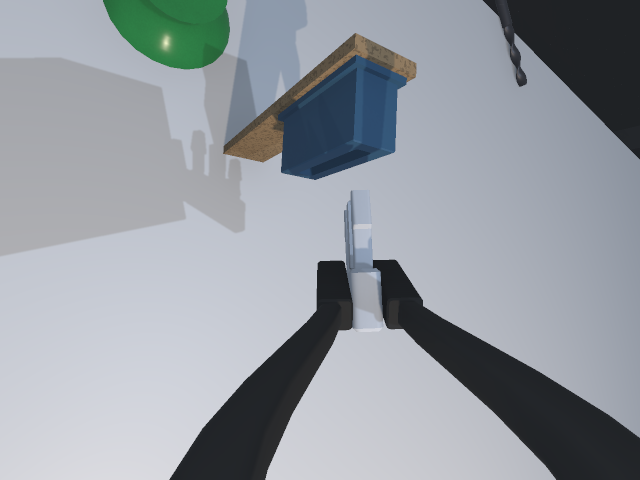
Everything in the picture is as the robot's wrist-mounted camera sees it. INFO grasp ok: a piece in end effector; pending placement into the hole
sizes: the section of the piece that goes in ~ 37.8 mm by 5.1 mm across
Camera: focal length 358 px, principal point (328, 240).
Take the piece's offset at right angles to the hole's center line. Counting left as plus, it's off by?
-9 mm

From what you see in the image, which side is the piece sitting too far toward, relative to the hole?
The right

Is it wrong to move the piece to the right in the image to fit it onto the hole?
Yes

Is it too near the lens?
Yes

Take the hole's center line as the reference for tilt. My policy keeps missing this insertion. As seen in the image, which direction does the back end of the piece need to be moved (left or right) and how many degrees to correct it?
Left, 5 degrees

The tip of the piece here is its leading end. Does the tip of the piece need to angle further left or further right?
Further right
